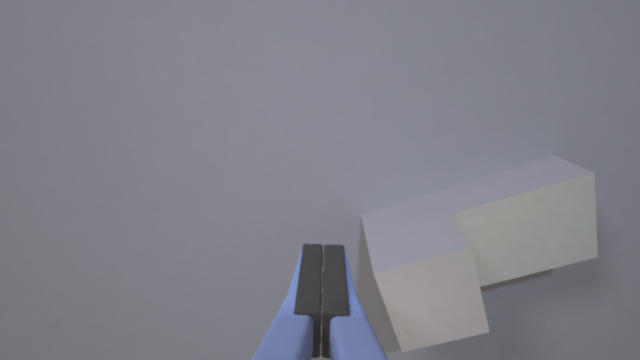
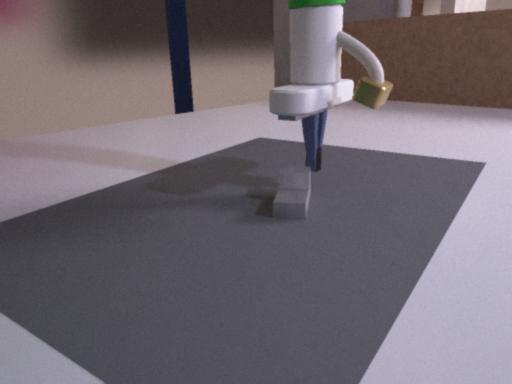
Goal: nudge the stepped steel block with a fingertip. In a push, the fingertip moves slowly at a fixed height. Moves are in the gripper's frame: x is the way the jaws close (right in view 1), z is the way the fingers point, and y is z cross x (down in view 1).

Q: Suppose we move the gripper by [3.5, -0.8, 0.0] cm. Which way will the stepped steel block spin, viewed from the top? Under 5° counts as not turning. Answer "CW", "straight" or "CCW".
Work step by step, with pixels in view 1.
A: The push goes from [323, 263] to [439, 245].
In view 1, it goes mostly right.
The center of mass is at [459, 247]. Projected to the push's height, it's at [476, 271].
The push's line passes above the center of mass.
Pushing right, above the center of mass, turns it clockwise.
Answer: CW
